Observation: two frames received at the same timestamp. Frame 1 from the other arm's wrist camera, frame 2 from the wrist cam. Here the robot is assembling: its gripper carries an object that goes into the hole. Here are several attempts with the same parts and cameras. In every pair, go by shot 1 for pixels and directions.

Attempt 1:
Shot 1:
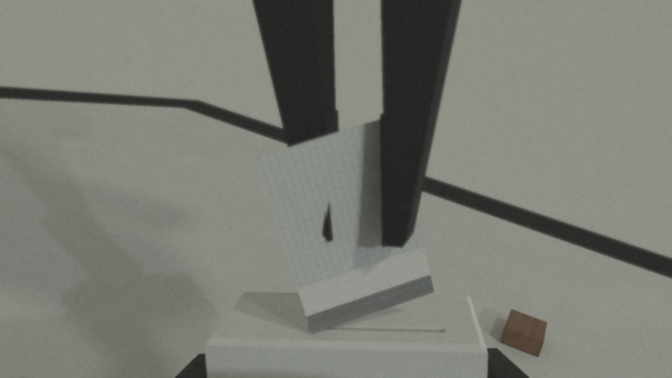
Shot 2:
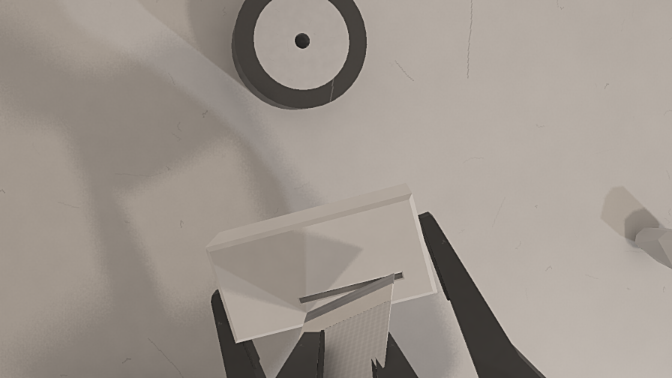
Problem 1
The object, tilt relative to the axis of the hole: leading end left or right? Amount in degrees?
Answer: right, 12 degrees
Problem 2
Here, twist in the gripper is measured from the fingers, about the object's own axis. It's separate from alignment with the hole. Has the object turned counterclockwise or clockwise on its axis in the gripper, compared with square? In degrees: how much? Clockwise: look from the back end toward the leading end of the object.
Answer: counterclockwise, 33 degrees
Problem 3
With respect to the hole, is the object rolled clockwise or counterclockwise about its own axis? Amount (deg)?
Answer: counterclockwise, 17 degrees
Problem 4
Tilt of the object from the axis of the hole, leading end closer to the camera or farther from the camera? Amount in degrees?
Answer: farther, 13 degrees
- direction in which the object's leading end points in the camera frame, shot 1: [0.24, 0.89, 0.38]
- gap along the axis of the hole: 3.2 mm

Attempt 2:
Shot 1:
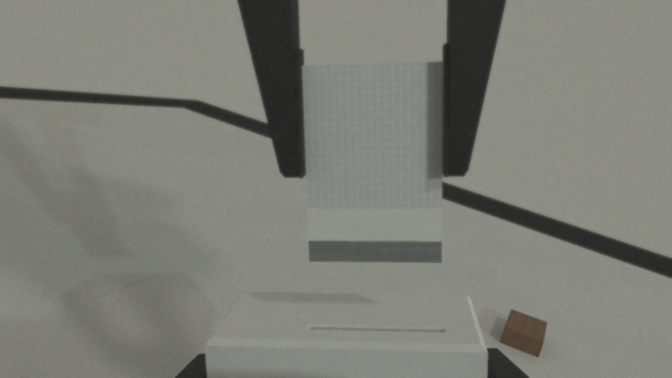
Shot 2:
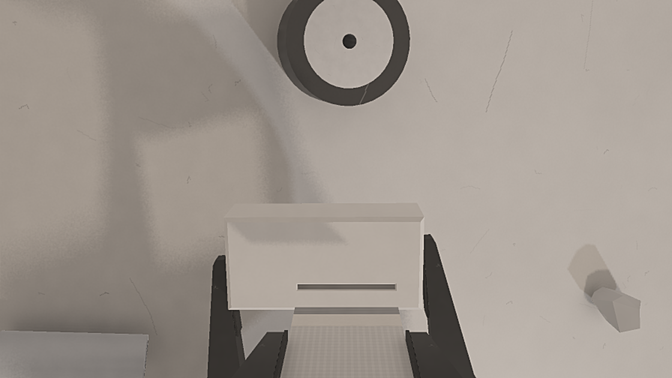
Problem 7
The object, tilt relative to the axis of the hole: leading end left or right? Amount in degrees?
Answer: 0 degrees
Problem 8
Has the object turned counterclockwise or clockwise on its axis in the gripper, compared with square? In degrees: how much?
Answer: 0 degrees
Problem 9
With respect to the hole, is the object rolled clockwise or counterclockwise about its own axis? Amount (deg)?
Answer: 0 degrees
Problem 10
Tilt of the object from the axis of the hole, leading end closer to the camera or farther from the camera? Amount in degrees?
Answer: 0 degrees
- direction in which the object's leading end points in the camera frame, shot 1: [0.03, 0.98, 0.19]
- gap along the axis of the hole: 13.0 mm

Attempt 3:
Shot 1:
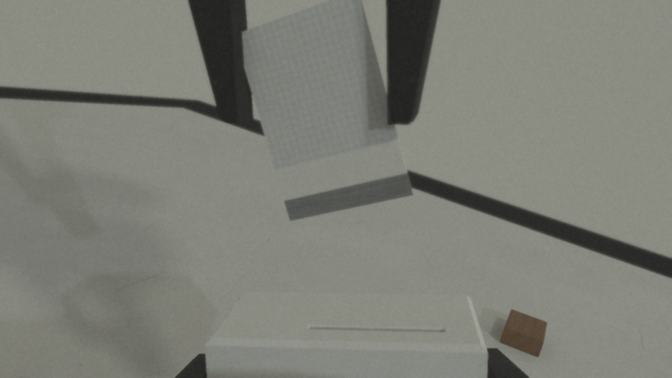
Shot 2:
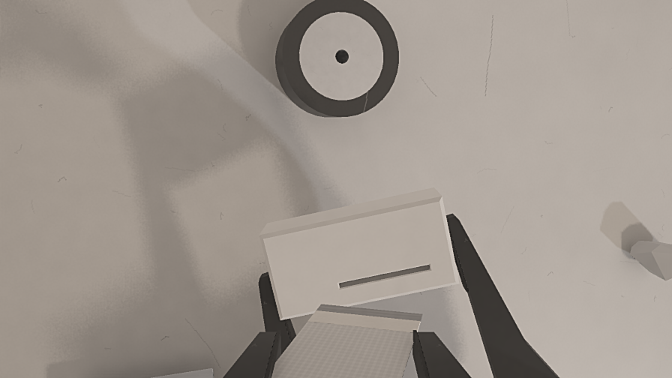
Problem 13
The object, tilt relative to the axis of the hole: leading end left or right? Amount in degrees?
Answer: right, 14 degrees
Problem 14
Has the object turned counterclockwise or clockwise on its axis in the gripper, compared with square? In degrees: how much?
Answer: 0 degrees
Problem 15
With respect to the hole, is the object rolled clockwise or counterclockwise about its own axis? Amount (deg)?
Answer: clockwise, 12 degrees
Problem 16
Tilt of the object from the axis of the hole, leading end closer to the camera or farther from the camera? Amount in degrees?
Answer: closer, 2 degrees
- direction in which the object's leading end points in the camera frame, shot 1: [0.27, 0.95, 0.14]
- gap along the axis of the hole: 23.0 mm

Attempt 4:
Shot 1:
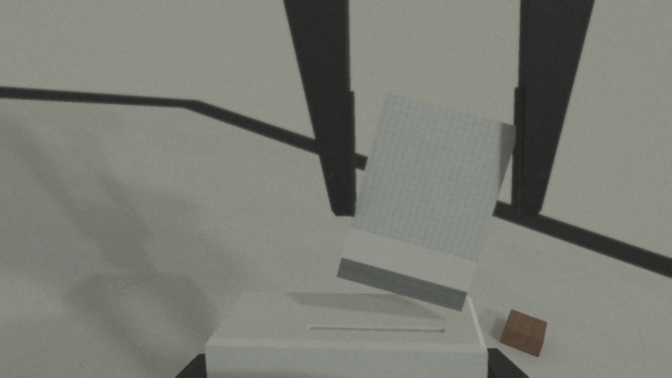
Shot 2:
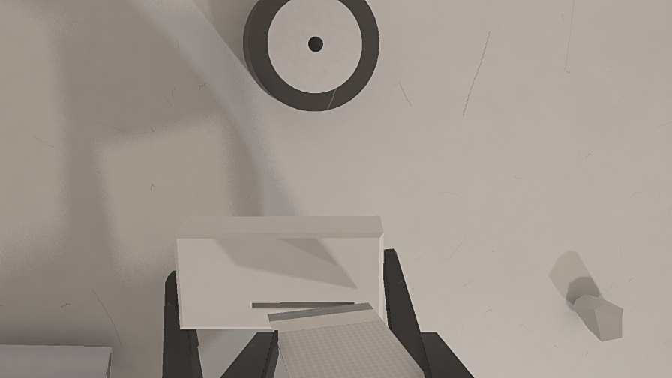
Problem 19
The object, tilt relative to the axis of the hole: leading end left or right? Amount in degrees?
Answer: left, 16 degrees
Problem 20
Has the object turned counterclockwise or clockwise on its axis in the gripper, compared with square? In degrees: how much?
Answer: 0 degrees
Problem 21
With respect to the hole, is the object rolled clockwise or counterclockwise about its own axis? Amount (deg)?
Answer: 0 degrees
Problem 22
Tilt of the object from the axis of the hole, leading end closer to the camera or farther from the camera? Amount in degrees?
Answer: 0 degrees
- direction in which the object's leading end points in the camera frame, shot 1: [-0.24, 0.95, 0.21]
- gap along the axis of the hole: 6.1 mm
